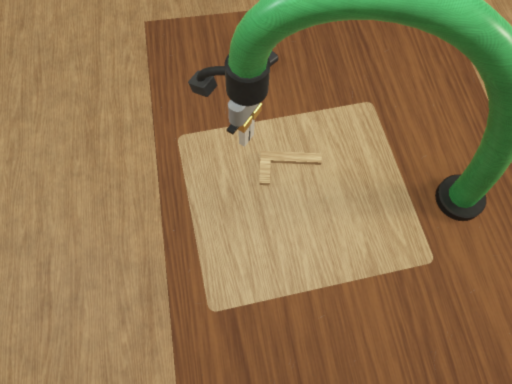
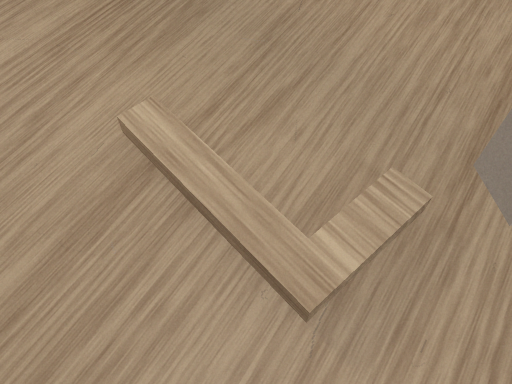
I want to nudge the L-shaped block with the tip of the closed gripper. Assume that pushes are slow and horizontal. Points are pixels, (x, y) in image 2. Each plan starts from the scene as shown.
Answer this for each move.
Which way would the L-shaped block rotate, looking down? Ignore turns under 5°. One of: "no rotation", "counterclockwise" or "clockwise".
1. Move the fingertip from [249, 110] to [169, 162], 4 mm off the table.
counterclockwise
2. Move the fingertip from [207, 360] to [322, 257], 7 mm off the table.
counterclockwise
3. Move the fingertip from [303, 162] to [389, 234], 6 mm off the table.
clockwise
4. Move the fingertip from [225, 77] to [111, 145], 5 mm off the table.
counterclockwise
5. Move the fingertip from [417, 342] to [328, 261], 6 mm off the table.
no rotation
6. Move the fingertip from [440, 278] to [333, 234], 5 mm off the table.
no rotation
